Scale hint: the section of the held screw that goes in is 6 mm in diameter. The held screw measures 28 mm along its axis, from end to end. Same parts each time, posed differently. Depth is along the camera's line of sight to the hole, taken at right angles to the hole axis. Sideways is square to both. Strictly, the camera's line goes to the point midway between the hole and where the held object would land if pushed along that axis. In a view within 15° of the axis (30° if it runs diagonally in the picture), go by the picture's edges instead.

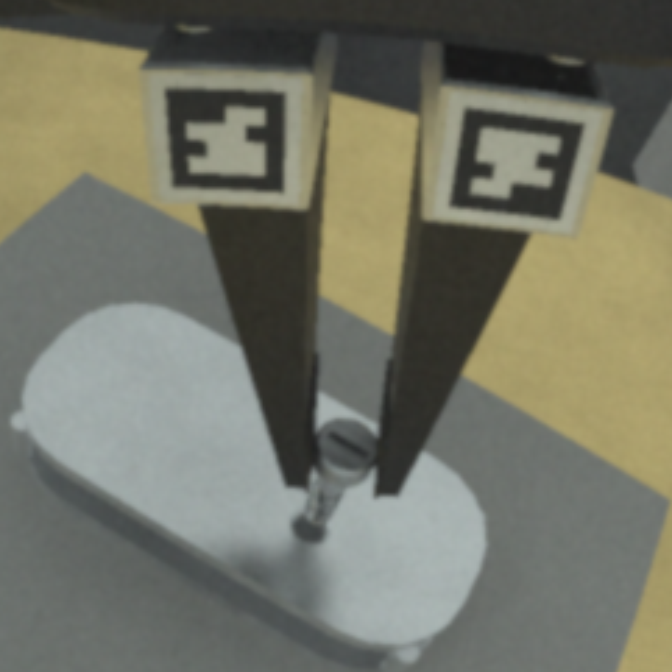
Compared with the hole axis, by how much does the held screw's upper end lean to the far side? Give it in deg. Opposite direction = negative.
-4
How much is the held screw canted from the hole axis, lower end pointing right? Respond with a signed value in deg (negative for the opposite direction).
0
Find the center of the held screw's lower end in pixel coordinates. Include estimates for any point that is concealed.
(318, 511)
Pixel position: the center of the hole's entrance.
(311, 525)
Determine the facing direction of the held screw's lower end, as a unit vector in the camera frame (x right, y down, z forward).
[-0.22, 0.44, 0.87]

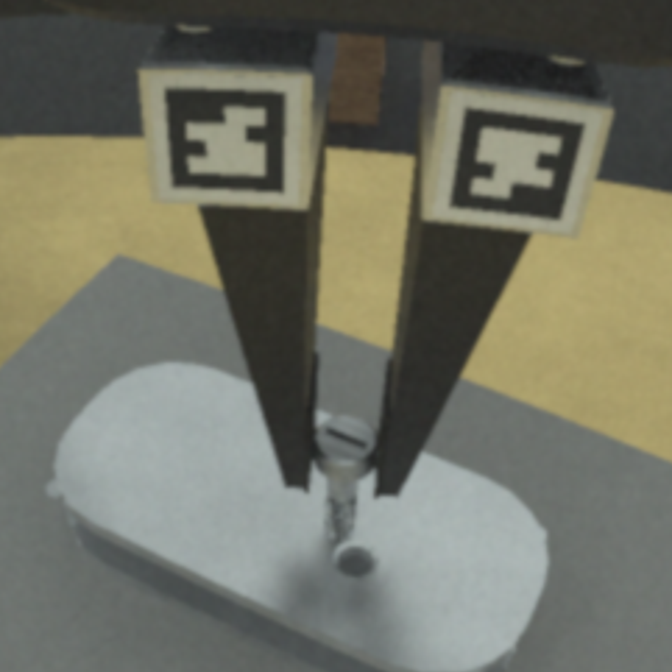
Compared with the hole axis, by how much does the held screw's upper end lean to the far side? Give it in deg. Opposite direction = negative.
0
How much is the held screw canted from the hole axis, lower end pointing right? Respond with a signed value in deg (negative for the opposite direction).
0
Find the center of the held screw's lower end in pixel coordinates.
(338, 529)
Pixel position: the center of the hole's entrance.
(356, 559)
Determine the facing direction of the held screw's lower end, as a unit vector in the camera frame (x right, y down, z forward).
[-0.06, 0.60, 0.79]

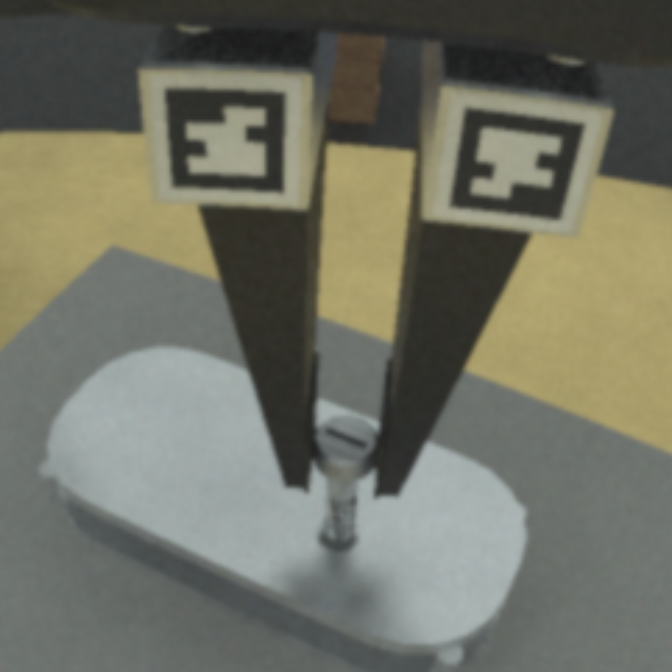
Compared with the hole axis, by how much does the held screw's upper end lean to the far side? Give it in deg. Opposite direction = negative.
0
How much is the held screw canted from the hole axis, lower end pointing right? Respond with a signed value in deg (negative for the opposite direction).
0
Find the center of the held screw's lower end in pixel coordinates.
(338, 529)
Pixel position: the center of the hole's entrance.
(338, 534)
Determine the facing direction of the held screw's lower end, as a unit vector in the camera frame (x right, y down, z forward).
[-0.06, 0.60, 0.79]

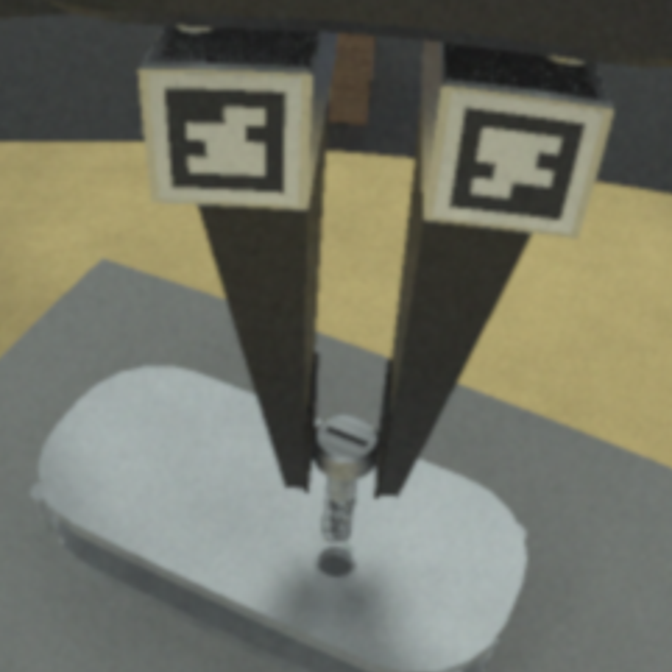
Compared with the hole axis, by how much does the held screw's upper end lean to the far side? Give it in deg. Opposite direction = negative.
3
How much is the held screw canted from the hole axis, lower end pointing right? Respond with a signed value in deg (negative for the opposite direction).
-1
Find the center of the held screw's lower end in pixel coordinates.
(336, 533)
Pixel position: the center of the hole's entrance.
(335, 559)
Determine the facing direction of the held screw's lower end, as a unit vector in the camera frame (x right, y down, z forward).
[-0.08, 0.64, 0.76]

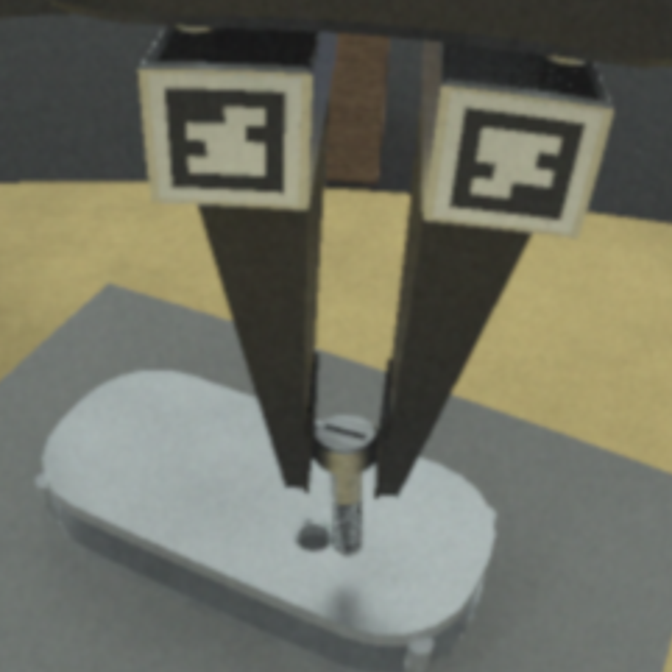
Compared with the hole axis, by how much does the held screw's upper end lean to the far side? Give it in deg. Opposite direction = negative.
8
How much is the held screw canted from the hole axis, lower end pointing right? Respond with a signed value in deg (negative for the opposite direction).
3
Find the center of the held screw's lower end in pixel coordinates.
(348, 546)
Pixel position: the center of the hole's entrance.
(313, 534)
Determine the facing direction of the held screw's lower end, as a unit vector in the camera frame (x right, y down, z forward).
[0.01, 0.76, 0.65]

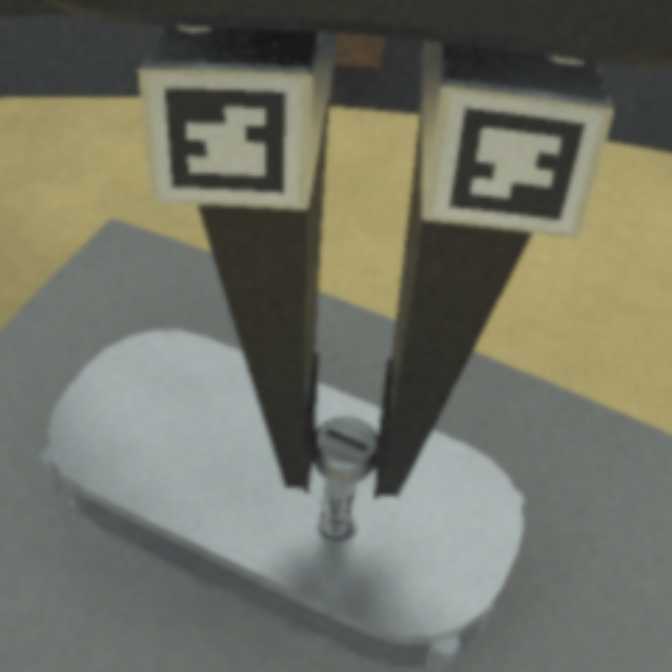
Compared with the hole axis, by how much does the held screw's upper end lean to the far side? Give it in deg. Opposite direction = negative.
1
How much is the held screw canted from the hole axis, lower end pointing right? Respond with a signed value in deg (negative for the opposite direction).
-2
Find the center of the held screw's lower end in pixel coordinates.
(334, 523)
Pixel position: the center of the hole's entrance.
(337, 523)
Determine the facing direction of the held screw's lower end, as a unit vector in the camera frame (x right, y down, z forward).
[-0.09, 0.56, 0.83]

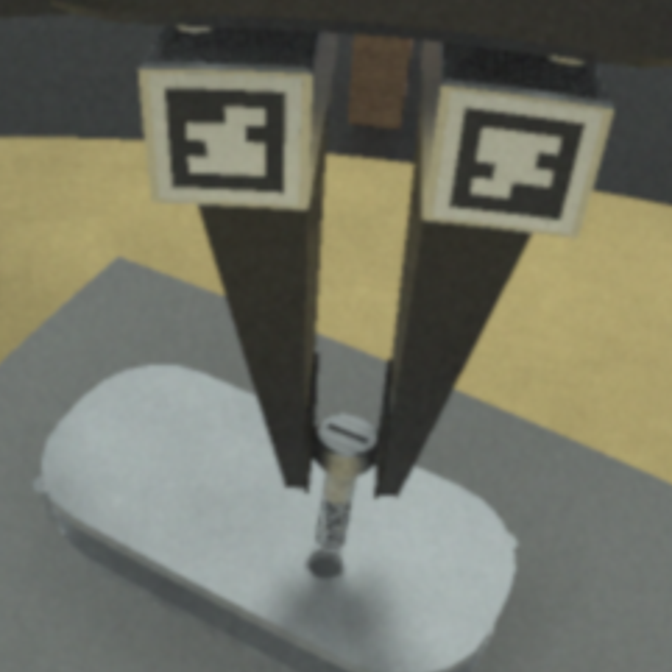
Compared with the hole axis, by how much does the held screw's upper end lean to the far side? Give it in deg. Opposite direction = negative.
9
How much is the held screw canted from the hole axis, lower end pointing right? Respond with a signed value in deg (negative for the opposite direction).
-4
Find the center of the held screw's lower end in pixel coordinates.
(330, 541)
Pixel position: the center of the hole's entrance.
(325, 561)
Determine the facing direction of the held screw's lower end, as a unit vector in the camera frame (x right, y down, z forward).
[-0.13, 0.72, 0.68]

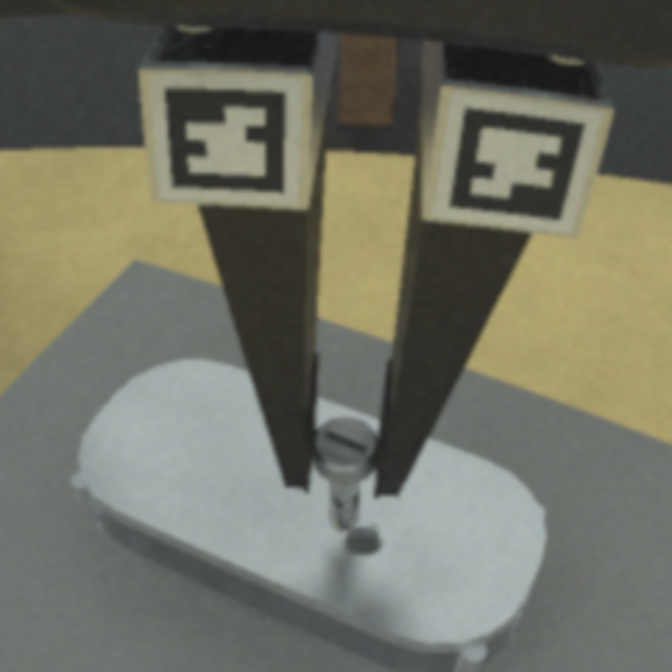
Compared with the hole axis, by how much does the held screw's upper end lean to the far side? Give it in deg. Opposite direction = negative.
-6
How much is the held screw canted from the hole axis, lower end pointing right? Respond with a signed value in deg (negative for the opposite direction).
0
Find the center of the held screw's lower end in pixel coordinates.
(343, 520)
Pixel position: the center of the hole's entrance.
(363, 538)
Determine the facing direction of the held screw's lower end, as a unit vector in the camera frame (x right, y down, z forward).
[-0.02, 0.52, 0.85]
